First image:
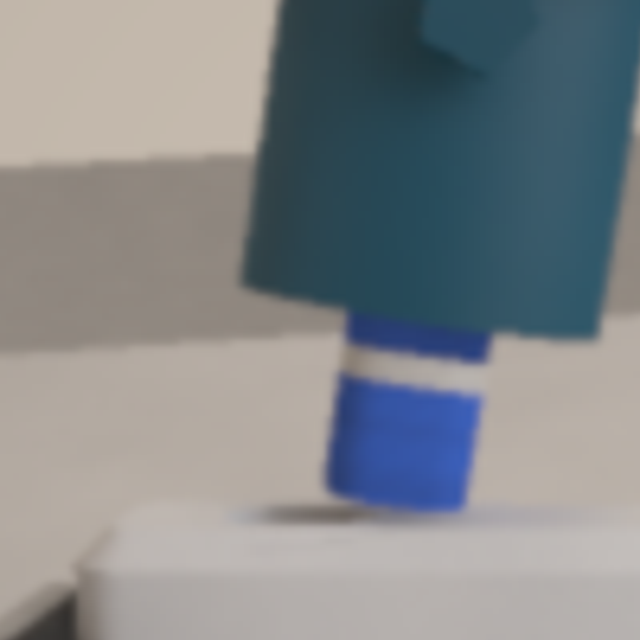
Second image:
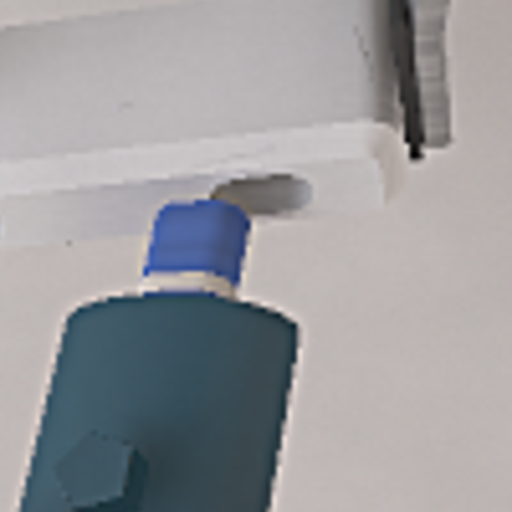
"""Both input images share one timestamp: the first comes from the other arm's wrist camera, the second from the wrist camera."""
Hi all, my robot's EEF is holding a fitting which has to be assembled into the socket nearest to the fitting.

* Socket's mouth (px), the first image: [300, 515]
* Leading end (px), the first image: [393, 498]
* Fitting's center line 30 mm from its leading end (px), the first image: [459, 64]
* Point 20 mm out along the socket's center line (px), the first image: [292, 222]
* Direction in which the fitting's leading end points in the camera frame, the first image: [-0.17, 0.97, 0.15]
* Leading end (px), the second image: [203, 217]
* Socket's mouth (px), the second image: [262, 196]
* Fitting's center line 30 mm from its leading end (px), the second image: [146, 487]
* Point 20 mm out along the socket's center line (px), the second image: [262, 372]
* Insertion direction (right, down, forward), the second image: [0.02, -0.91, 0.41]
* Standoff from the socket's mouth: 0.9 mm
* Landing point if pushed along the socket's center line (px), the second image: [204, 210]
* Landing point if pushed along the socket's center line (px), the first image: [393, 512]
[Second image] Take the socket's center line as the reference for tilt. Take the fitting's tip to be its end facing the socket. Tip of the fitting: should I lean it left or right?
Left.
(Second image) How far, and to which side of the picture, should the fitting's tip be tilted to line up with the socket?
9° to the left
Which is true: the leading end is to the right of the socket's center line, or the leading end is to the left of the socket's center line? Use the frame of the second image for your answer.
Left
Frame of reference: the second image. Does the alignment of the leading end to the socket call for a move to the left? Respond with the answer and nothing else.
No
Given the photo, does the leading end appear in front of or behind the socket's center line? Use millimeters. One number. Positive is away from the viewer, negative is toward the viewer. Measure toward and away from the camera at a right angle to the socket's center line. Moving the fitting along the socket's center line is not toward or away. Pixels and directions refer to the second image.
2.5
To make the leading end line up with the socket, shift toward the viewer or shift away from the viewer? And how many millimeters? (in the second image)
Toward, 2.5 mm
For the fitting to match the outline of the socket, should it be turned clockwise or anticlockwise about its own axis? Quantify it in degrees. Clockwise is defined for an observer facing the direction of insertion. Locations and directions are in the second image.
Clockwise, 9°
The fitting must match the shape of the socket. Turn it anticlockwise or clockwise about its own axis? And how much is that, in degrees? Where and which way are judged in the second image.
Clockwise, 9°
